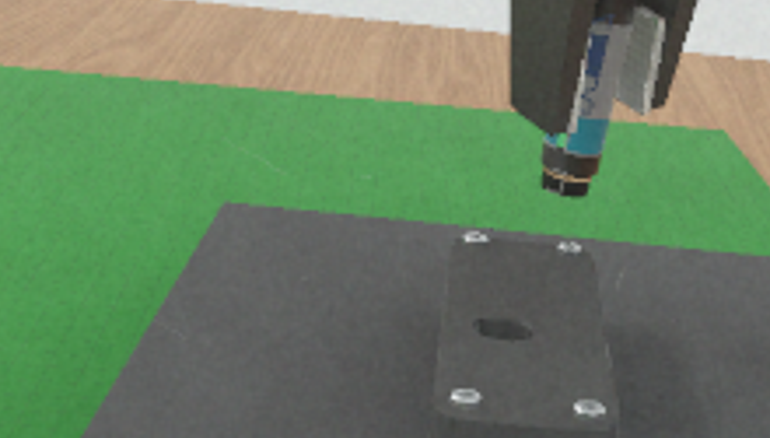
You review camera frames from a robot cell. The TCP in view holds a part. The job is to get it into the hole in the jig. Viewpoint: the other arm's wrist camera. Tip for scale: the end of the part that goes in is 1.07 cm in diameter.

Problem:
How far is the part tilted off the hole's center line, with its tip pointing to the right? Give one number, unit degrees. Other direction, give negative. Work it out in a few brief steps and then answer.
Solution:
Tip at x=563, y=189
30 mm back along its center line: x=594, y=52
If it were straight, that would be at x=580, y=50
The difference has a component of 14.0 px to the right
At about 4.81 px/mm, that's 14.0 / 4.81 = 2.9 mm
Its rear end leans asin(2.9 / 30) = 6° that way, so its tip points to the left
Final answer: -6
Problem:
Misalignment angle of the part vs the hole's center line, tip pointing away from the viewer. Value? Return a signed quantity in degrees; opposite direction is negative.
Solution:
-1
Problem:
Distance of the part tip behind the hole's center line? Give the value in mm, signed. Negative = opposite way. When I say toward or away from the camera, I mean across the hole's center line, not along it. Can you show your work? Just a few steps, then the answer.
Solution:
Tip at x=563, y=189, hole at x=504, y=328
Gap along the axis ≈ 14.0 mm
Pushed straight in, it lands at x=556, y=251
Its miss has a component of 82.3 px away from the viewer
Scale that way ≈ 1.62 px/mm
Offset = 82.3 / 1.62 = 50.8 mm
Final answer: 50.8
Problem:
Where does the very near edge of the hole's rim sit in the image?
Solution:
x=502, y=339
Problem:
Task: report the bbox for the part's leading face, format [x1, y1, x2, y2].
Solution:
[540, 182, 586, 197]
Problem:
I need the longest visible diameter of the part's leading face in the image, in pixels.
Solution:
47 px
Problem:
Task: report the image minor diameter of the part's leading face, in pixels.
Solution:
12 px
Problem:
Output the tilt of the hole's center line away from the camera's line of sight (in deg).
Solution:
69 deg
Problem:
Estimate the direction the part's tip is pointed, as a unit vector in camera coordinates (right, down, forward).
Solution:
[-0.20, 0.90, 0.38]
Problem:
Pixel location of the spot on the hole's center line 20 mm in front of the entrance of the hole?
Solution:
x=515, y=227
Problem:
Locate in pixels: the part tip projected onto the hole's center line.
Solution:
x=511, y=258
